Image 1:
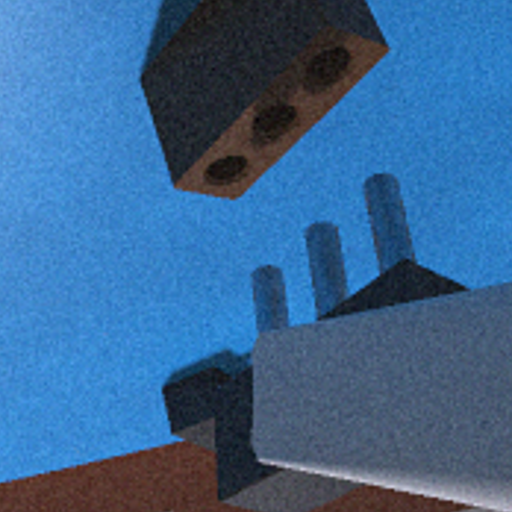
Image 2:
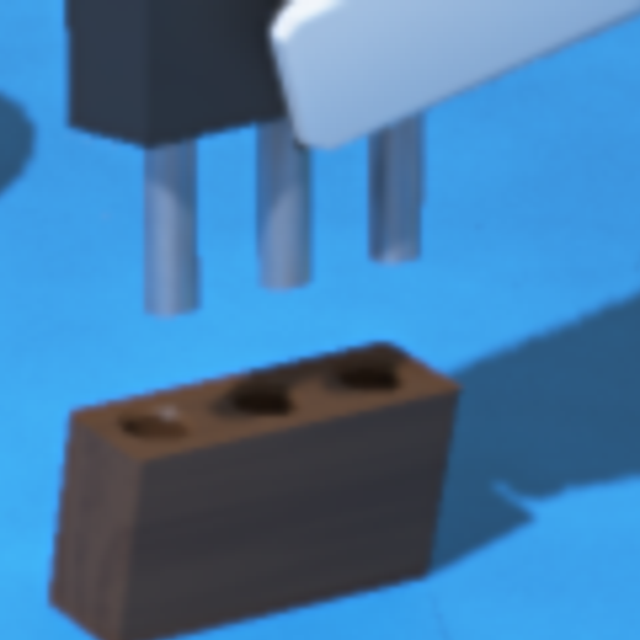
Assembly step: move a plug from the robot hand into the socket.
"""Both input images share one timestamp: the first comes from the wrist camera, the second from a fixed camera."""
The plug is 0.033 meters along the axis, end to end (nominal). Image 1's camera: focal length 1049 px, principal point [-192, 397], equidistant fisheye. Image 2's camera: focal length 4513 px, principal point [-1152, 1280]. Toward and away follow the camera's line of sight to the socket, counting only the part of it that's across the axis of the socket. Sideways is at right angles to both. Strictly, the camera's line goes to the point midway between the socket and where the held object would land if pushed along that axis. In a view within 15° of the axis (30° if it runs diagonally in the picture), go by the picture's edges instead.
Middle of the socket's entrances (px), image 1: [277, 121]
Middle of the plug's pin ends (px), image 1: [321, 232]
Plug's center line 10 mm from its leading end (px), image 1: [331, 295]
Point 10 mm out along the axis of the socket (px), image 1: [300, 181]
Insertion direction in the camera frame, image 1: [-0.08, -0.91, 0.41]
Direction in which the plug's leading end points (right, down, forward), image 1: [0.12, -0.89, 0.44]
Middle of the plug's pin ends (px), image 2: [284, 283]
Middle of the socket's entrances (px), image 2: [264, 399]
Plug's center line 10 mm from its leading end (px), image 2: [284, 175]
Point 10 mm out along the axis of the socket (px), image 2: [278, 301]
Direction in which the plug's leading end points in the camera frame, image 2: [0.14, 0.89, 0.43]
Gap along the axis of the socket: 14.6 mm
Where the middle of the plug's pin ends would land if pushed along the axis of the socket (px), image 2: [263, 427]
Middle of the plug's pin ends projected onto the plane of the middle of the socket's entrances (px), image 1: [289, 143]
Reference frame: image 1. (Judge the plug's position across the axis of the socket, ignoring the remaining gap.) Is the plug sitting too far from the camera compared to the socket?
Yes
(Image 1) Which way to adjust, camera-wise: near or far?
Near.
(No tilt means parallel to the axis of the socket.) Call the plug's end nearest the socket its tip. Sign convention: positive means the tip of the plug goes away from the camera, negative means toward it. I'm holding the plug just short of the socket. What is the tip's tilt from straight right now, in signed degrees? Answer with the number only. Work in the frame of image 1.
8
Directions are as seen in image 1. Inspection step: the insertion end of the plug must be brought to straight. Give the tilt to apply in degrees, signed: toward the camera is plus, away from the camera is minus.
8°
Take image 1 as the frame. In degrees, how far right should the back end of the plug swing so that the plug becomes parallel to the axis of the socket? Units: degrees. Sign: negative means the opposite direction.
8
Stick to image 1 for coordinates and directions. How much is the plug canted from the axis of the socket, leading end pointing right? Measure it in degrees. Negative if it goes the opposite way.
8
